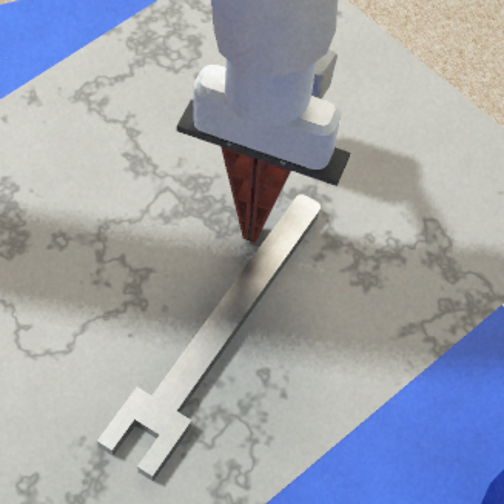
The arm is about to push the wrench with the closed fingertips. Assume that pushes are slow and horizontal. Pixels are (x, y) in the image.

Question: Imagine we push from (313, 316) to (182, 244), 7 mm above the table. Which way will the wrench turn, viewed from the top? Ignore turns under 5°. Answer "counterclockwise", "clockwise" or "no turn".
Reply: counterclockwise
